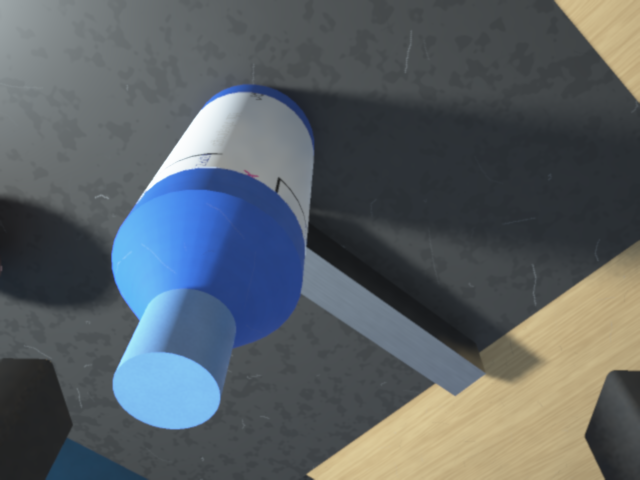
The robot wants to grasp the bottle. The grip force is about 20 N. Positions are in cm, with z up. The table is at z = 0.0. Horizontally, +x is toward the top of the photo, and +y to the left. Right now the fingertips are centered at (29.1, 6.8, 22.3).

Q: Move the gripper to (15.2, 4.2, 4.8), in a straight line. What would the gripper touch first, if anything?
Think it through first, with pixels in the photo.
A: Path of the gripper's tip: (327, 398) to (375, 336)
Height above the table: 22.3 cm to 4.8 cm
After 5.7 cm, a finger hits the bottle at (165, 351).
Answer: The bottle

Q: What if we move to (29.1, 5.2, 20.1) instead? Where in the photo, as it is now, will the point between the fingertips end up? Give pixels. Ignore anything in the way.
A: (418, 309)
